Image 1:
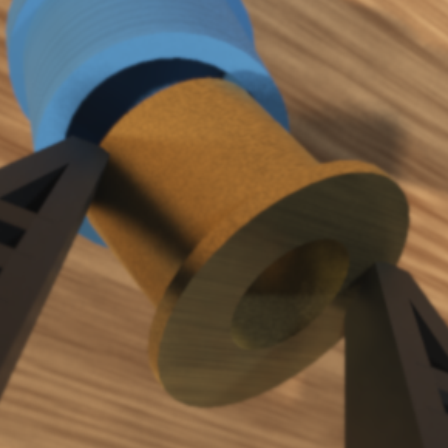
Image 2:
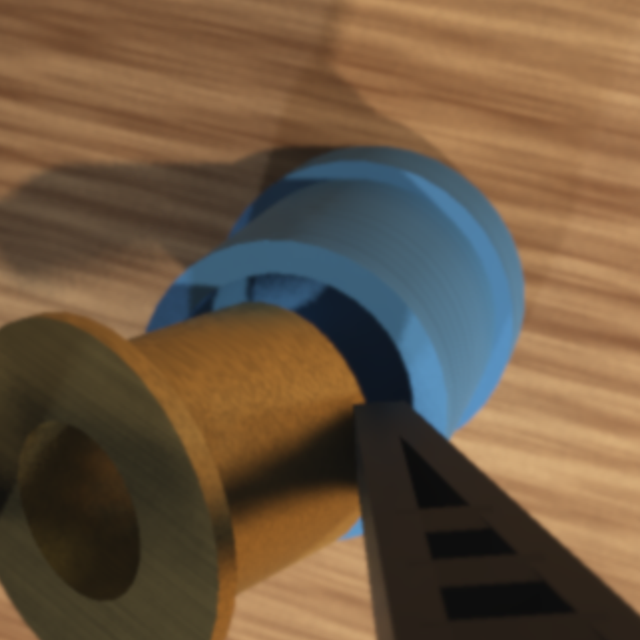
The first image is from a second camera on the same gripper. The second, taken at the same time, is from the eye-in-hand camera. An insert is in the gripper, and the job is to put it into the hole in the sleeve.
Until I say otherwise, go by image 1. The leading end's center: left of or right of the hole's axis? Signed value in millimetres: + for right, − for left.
0.4

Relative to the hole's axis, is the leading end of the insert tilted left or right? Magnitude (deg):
Left, 17°

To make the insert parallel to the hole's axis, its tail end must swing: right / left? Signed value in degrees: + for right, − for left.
-17

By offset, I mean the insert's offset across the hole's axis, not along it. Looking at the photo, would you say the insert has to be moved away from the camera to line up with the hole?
Yes

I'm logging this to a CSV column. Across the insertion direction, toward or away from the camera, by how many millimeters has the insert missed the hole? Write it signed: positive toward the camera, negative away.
0.9

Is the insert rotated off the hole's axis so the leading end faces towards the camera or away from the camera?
Towards

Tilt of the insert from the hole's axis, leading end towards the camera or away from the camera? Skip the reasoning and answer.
Towards
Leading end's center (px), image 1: [175, 164]
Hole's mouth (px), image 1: [167, 150]
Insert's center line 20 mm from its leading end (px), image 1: [267, 268]
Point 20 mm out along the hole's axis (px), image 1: [197, 238]
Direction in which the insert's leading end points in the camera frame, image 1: [-0.59, -0.60, 0.54]
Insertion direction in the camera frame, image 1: [-0.29, -0.52, 0.80]
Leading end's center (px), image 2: [273, 427]
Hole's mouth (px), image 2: [287, 398]
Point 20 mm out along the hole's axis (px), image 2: [216, 482]
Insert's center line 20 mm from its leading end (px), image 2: [118, 494]
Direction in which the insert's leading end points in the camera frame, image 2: [0.68, -0.27, 0.68]
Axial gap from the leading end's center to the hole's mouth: 5.2 mm
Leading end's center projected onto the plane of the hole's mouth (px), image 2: [290, 407]
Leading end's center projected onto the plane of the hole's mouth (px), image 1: [168, 143]

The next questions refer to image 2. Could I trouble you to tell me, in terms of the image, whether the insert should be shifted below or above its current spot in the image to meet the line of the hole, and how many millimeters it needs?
Above, 1.0 mm
